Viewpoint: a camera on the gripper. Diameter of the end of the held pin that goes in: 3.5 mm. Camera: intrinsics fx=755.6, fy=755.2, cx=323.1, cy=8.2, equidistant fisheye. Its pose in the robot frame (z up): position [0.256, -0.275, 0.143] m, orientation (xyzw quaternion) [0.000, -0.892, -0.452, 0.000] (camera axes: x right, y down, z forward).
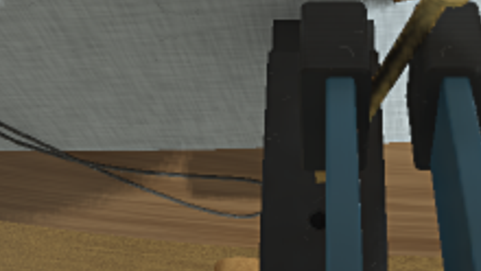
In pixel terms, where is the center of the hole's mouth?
(319, 219)

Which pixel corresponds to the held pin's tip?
(317, 182)

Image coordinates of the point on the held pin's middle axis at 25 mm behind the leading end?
(350, 132)

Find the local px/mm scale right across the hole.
4.2

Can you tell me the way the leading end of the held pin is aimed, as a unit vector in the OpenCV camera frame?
[-0.25, 0.56, 0.79]

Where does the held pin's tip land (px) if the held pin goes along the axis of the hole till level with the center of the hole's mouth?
(317, 222)

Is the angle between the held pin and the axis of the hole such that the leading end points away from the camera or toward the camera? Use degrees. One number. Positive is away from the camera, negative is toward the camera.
1

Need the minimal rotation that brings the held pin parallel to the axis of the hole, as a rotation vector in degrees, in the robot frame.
[1, 0, 14]

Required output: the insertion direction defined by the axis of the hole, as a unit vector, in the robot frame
[0.00, 1.00, 0.00]

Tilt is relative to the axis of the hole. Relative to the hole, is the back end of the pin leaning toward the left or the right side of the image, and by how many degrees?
Toward the right side, 14 degrees

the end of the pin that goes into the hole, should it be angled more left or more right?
right

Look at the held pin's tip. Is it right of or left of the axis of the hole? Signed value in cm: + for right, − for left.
-0.03

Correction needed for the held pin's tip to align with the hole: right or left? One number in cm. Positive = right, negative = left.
0.03

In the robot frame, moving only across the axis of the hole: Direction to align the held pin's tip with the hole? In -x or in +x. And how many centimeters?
0.03 cm -x
